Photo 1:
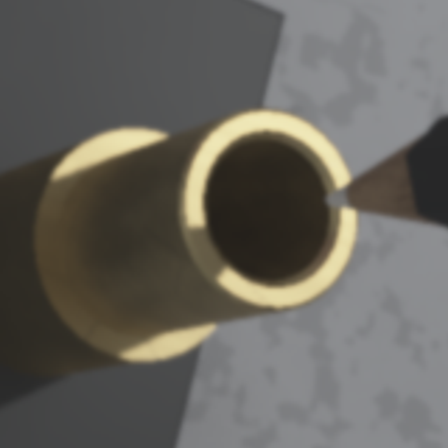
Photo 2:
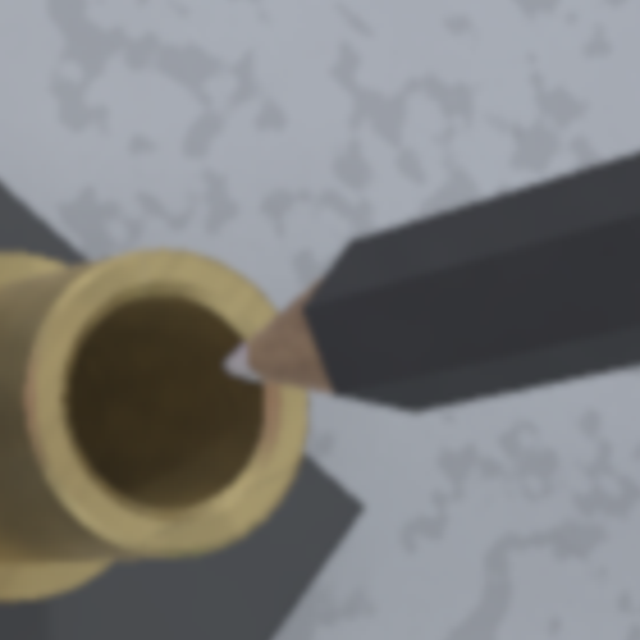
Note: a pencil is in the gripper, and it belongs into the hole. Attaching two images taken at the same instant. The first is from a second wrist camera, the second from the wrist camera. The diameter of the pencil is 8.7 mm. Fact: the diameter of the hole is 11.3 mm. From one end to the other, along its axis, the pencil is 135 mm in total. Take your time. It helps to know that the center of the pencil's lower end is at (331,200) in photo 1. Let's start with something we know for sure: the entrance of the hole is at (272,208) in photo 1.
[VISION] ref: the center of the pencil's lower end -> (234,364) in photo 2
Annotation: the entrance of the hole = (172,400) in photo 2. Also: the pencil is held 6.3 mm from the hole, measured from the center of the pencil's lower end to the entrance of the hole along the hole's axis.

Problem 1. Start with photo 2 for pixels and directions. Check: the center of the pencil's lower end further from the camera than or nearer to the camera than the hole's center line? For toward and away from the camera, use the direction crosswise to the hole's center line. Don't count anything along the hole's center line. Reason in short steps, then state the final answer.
Photo 2: leading end at (234,364), hole at (172,400)
Photo 1: leading end at (331,200), hole at (272,208)
Let g be the gap along the axis, d the offset away from photo 2's camera, and s the offset downward in photo 2
s ≈ -1.3 mm
In photo 2 it looks 3.4 mm out along the axis: 0.4 g + 0.92 d + 0.01 s = 3.4
In photo 1 it looks 0.6 mm across the axis (down is positive): 0.96 d + 0.27 s = 0.6
Solving: g = 6.3 mm, d = 1.0 mm
=> further
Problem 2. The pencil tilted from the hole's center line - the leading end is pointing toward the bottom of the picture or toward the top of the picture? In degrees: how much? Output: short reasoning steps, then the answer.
Leading end at (234,364)
30 mm back along its center line: (543,285)
If it were straight, that would be at (520,317)
The difference has a component of 28.4 px toward the top of the picture
At about 23.17 px/mm, that's 28.4 / 23.17 = 1.2 mm
Its back end leans asin(1.2 / 30) = 2° that way, so its leading end points toward the bottom of the picture
=> down, 2°
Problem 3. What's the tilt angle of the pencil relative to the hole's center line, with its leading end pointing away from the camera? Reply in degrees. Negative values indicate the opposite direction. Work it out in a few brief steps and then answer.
If it were straight, the pencil would be seen about 25° from end-on
It's seen about 27° from end-on
Its back end leans 27 - 25 = 2° further from the camera, so its leading end points nearer to the camera
=> -2
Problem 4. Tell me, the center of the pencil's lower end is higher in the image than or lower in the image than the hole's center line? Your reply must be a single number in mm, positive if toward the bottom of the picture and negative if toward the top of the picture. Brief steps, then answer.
Leading end at (234,364), hole at (172,400)
Gap along the axis ≈ 6.3 mm
Pushed straight in, it lands at (185,372)
Its miss has a component of 25.6 px toward the top of the picture
Scale that way ≈ 19.19 px/mm
Offset = 25.6 / 19.19 = 1.3 mm
=> -1.3
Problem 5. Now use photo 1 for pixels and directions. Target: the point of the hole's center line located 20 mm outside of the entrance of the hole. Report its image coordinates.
(408,171)
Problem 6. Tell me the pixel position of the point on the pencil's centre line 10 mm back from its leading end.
(406,185)
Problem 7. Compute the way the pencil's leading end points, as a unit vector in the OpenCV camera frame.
[-0.55, 0.19, 0.81]
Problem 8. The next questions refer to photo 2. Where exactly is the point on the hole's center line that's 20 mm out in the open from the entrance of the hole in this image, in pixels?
(340,375)
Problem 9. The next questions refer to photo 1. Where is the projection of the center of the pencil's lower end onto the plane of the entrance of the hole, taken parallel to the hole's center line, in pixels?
(291,211)
